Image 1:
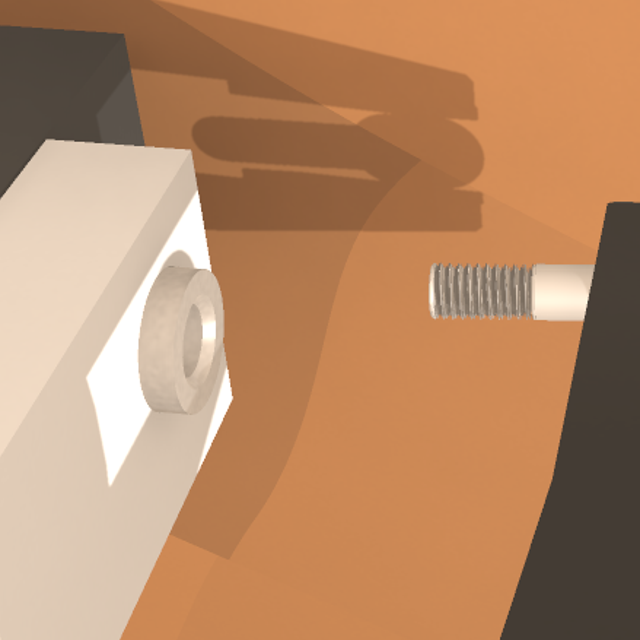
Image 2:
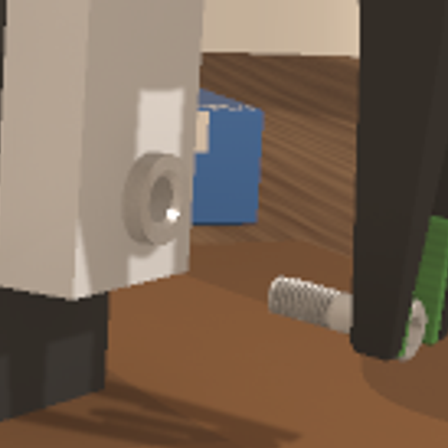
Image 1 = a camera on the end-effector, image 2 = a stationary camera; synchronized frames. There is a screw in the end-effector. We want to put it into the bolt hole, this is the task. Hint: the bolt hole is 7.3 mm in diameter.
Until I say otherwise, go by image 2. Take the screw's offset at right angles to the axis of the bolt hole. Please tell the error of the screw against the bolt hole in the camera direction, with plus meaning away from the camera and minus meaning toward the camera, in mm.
+2.1 mm
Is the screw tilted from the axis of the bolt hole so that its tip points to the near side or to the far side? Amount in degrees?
2° to the near side
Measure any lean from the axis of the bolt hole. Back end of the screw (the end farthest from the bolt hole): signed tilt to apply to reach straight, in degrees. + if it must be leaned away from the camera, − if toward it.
-2°
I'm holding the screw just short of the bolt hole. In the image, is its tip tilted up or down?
Up
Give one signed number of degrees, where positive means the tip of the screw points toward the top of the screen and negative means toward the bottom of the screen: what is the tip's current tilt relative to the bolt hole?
5
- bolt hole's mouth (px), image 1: (199, 341)
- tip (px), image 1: (432, 290)
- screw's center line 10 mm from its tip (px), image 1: (528, 292)
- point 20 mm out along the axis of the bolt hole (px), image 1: (399, 358)
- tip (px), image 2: (276, 293)
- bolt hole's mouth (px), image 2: (165, 200)
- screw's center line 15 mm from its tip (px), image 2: (364, 318)
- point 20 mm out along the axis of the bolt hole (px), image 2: (277, 217)
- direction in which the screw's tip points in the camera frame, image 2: [-0.86, -0.19, 0.47]
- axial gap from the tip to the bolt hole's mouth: 20.8 mm
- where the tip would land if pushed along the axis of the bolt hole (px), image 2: (160, 273)
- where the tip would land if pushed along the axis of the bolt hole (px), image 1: (235, 275)
